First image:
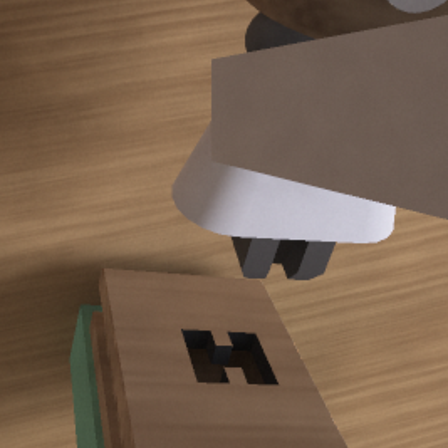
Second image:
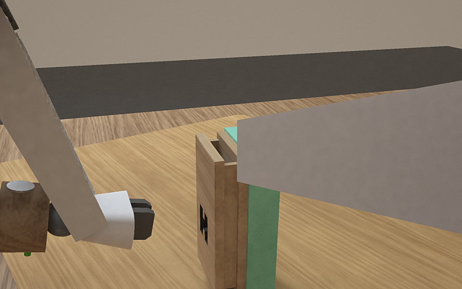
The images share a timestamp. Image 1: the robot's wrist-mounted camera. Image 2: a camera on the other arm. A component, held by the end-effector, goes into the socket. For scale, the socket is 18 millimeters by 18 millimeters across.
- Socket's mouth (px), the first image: (228, 356)
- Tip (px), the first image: (267, 255)
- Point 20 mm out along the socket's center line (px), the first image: (250, 276)
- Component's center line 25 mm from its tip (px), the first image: (303, 150)
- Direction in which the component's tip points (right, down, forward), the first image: [-0.23, 0.85, 0.47]
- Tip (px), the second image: (150, 219)
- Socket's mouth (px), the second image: (203, 224)
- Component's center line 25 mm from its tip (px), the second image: (103, 218)
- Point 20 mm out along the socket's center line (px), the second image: (169, 229)
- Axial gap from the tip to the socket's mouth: 29.9 mm
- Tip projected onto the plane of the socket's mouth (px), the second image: (204, 211)
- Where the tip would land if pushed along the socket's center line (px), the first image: (233, 383)
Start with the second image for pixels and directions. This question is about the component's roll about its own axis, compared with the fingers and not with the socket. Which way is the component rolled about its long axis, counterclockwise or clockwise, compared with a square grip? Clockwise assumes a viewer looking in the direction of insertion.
Clockwise
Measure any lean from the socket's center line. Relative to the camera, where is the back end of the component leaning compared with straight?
Toward the camera
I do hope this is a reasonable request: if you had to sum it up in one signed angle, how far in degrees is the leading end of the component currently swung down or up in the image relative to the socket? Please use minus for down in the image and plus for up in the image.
-9°
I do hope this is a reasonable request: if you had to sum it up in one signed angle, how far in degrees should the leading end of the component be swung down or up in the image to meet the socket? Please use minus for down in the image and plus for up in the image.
+9°
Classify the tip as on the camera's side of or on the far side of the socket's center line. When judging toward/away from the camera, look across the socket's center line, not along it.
Camera's side
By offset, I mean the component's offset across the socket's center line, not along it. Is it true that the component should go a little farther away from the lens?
Yes
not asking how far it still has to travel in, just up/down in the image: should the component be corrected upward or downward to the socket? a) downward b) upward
a
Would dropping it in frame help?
Yes
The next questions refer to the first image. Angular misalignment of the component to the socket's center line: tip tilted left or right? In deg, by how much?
3 deg left
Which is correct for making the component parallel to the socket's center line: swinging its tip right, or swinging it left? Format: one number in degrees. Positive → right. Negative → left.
3
